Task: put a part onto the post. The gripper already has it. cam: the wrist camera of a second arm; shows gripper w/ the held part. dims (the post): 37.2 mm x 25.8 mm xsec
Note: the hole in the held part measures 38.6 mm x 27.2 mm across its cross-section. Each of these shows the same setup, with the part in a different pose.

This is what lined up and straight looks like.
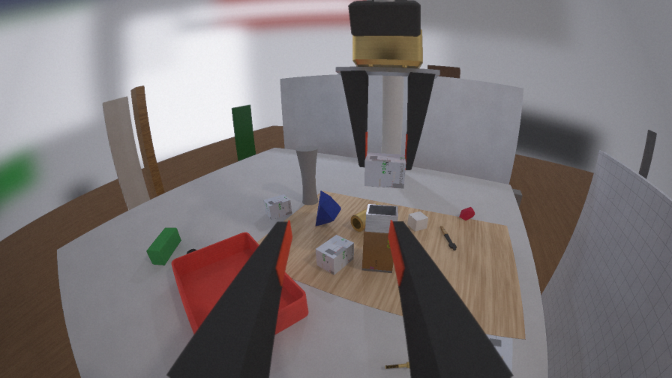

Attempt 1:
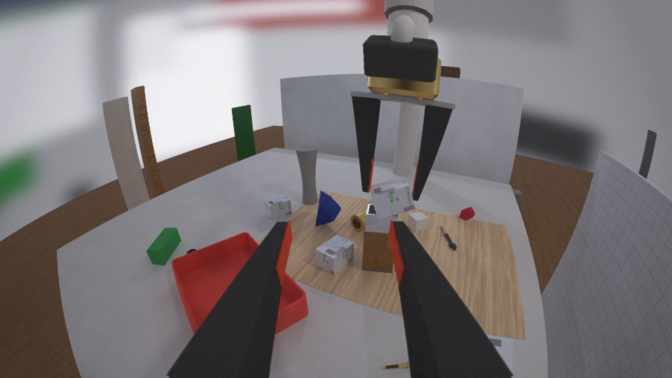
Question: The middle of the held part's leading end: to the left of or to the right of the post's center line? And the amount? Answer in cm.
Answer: 1.40 cm right

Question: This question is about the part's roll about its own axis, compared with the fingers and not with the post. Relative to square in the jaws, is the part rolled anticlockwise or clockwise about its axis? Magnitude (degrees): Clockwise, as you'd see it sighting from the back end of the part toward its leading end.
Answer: 14° anticlockwise

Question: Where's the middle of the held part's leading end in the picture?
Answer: [394, 208]

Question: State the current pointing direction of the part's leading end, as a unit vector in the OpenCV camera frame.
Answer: [0.32, 0.89, 0.33]

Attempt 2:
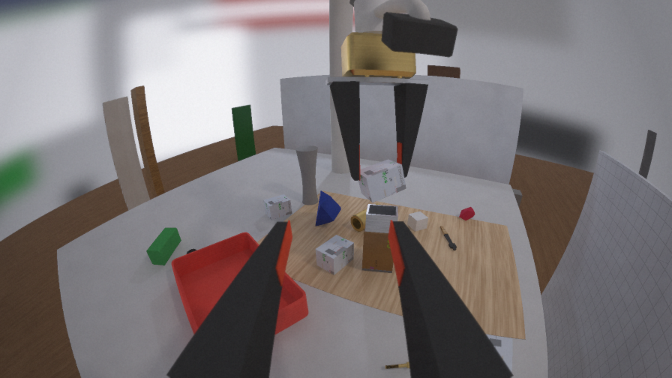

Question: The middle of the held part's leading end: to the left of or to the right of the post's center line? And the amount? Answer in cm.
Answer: 0.05 cm left

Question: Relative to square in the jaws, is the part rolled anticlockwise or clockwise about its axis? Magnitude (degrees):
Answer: 9° anticlockwise

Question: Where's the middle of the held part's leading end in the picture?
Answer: [383, 191]

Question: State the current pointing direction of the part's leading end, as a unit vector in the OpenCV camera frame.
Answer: [0.27, 0.89, 0.36]

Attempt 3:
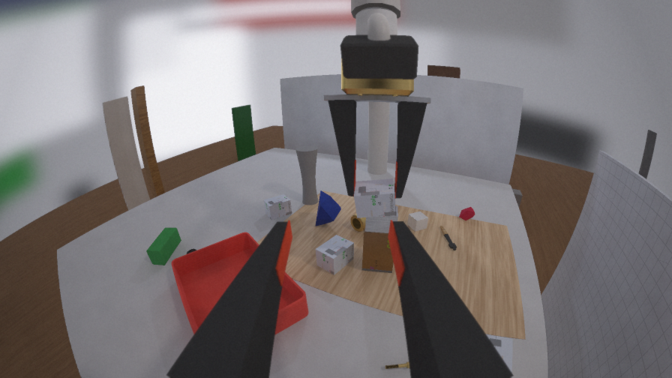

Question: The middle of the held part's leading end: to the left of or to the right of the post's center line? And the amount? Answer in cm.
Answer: 0.73 cm left

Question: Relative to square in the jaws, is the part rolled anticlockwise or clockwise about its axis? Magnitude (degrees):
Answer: 0°

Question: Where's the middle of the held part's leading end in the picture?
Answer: [376, 208]

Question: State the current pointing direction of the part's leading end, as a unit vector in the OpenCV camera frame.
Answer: [0.17, 0.85, 0.50]

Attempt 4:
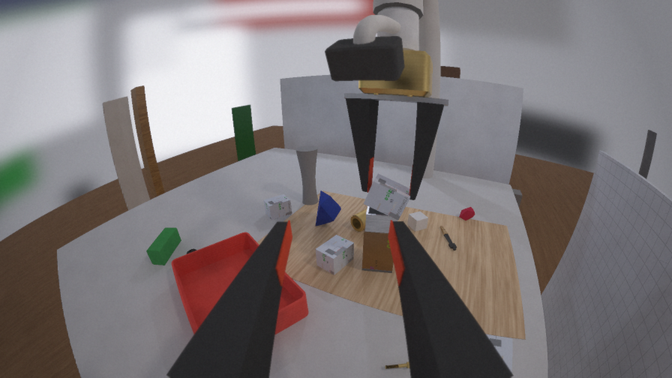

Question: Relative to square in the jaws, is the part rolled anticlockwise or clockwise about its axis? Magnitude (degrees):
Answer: 7° anticlockwise

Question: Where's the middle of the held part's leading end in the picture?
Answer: [382, 206]

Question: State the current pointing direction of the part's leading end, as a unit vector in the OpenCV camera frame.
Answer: [-0.32, 0.85, 0.42]

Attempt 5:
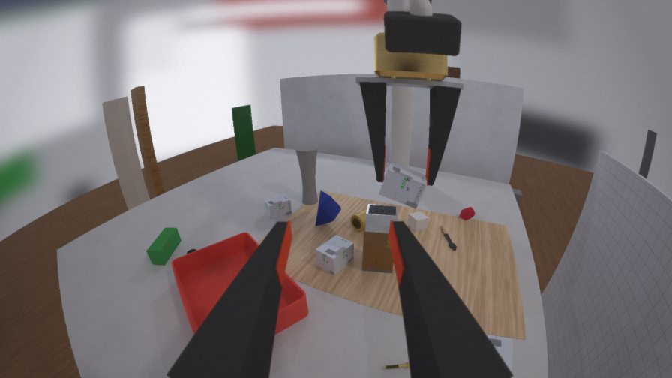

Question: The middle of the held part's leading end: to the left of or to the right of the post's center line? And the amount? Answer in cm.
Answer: 1.73 cm right

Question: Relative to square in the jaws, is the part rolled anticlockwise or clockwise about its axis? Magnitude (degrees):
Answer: 7° clockwise

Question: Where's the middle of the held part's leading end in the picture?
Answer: [398, 196]

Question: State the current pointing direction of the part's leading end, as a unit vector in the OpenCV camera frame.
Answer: [-0.25, 0.86, 0.45]

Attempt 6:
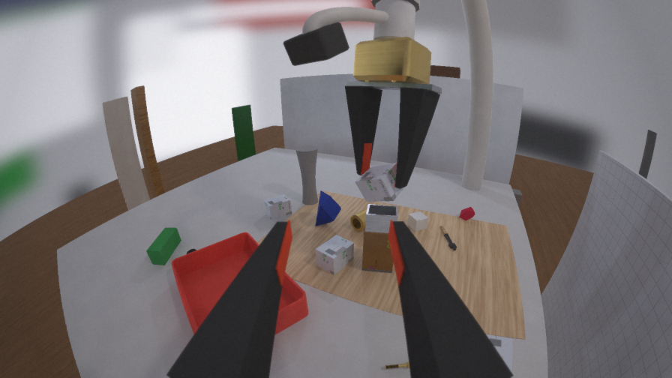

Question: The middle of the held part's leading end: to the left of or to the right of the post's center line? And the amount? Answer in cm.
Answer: 0.33 cm right

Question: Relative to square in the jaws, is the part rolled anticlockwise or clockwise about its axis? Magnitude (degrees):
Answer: 4° anticlockwise

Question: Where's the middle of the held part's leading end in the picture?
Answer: [386, 193]

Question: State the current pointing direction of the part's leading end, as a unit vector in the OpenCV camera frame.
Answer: [0.50, 0.81, 0.31]

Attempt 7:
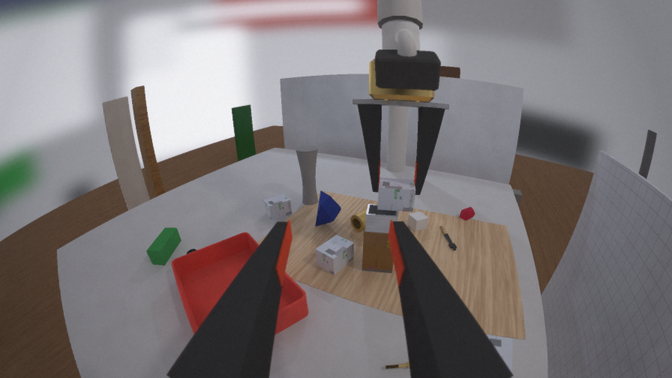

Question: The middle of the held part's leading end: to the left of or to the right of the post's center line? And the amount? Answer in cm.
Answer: 1.48 cm right

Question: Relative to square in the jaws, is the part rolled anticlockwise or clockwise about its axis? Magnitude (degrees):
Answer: 0°

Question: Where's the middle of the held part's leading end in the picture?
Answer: [395, 204]

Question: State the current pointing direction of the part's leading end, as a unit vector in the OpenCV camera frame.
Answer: [0.02, 0.91, 0.41]
